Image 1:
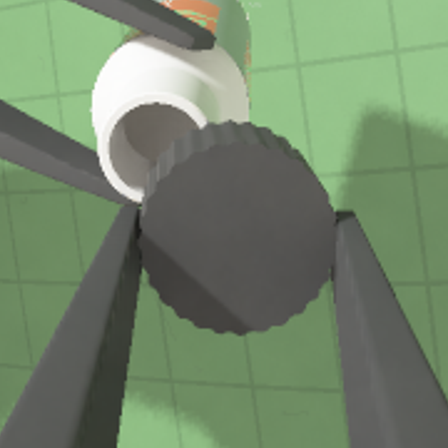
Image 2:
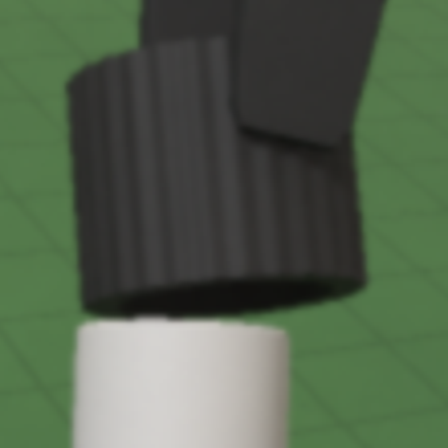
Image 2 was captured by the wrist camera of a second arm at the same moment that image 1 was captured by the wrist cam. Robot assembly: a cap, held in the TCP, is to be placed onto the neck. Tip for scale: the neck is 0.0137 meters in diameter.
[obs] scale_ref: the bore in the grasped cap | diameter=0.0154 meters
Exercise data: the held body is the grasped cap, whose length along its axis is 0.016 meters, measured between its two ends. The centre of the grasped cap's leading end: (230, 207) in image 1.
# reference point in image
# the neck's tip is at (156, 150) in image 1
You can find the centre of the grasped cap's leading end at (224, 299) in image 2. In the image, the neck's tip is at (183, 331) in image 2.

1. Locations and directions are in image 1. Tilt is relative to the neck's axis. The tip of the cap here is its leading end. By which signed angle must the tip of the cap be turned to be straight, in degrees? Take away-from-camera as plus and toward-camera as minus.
-6°
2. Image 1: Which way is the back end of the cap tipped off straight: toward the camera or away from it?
The back end is tipped toward the camera.
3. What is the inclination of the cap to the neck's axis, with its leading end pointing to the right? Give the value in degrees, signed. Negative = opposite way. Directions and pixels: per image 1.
-3
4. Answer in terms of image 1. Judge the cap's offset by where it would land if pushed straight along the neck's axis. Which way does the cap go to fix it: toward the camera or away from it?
Toward the camera, 4.2 mm.
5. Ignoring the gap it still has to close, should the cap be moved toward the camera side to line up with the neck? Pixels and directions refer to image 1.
Yes
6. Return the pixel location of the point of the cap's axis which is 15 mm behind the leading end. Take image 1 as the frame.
(238, 237)
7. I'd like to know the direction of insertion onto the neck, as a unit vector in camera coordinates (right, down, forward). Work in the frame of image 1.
[0.01, -0.06, 1.00]
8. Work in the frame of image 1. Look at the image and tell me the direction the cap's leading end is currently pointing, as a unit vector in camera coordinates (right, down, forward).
[-0.06, 0.03, 1.00]
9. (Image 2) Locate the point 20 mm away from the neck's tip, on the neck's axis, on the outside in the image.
(192, 30)
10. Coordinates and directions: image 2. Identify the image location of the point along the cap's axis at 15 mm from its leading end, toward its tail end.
(207, 91)
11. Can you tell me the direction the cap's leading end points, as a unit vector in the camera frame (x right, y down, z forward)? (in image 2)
[0.08, 0.96, -0.27]
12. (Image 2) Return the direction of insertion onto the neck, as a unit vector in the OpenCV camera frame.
[-0.03, 0.97, -0.24]
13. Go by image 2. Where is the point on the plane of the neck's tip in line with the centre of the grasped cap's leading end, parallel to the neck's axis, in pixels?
(223, 345)
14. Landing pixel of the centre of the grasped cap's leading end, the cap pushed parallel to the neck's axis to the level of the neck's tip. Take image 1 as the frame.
(231, 199)
